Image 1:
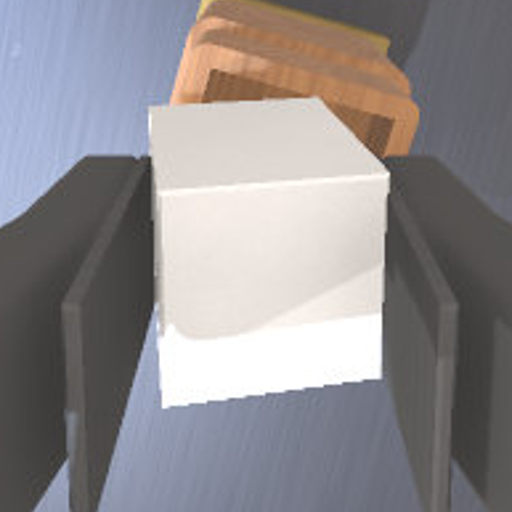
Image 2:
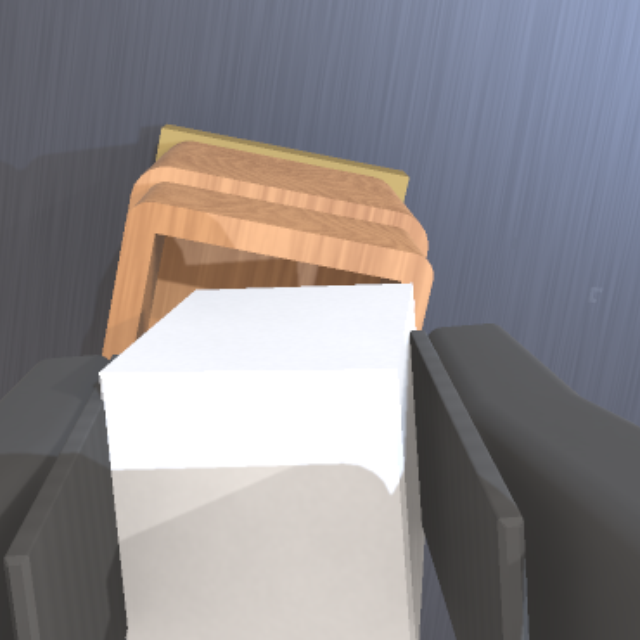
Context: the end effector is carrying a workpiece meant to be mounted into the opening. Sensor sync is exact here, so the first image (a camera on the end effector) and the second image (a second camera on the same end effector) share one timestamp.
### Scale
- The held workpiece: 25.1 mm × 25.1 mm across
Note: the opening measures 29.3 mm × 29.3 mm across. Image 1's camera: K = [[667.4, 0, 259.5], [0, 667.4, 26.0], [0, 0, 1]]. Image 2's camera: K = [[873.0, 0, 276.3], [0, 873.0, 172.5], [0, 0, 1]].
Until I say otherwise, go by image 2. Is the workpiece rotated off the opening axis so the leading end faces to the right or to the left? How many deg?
Right, 11 degrees
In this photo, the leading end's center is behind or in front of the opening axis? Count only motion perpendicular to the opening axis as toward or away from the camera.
Behind
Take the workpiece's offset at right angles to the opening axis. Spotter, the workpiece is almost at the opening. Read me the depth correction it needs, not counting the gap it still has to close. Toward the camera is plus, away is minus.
+1.0 mm
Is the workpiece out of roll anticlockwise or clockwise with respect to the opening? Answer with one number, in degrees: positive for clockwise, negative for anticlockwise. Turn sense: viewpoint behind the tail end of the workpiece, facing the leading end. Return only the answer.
-16
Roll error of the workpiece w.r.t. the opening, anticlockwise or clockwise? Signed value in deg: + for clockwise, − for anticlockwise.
-16
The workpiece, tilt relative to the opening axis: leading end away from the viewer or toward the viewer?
Away
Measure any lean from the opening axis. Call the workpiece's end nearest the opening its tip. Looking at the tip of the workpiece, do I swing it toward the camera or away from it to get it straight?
Toward
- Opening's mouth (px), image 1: (276, 182)
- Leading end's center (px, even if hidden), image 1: (234, 180)
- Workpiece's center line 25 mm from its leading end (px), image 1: (268, 269)
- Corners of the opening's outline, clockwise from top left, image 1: (211, 67), (395, 119), (339, 291), (161, 243)
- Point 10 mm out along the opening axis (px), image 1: (278, 208)
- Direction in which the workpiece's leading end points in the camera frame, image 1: [-0.19, -0.18, 0.96]
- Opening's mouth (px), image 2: (254, 375)
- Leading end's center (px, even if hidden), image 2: (310, 392)
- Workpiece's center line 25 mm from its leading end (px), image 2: (265, 493)
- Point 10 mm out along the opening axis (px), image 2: (252, 409)
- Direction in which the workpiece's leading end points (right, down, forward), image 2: [0.19, -0.11, 0.97]
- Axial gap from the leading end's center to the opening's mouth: 3.0 mm
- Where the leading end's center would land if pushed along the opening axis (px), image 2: (309, 382)
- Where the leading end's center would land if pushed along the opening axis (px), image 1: (235, 173)
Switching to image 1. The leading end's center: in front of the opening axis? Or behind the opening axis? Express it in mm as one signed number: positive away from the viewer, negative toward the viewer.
-1.3
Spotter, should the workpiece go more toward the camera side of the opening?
No
